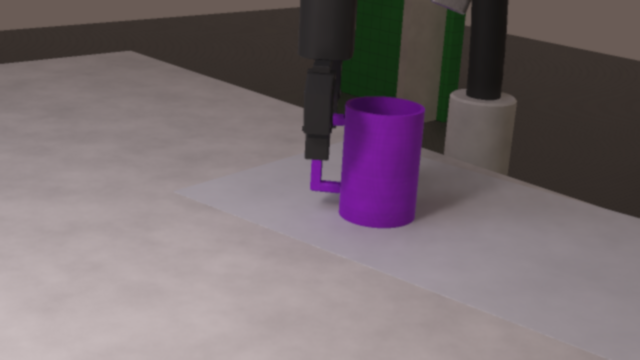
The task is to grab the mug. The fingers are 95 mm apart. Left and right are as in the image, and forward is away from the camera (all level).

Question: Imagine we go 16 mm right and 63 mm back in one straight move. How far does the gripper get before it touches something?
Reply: About 40 mm
